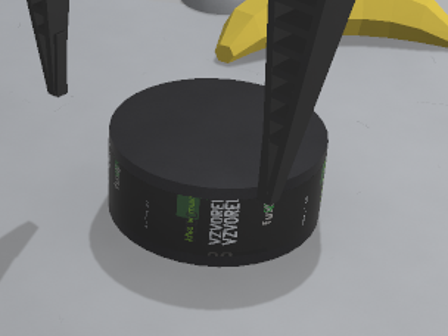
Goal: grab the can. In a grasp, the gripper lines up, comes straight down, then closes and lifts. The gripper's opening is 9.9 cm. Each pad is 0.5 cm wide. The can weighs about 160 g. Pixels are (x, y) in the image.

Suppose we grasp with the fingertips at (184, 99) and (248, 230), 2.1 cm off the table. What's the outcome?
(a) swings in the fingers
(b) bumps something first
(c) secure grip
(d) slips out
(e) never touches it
c
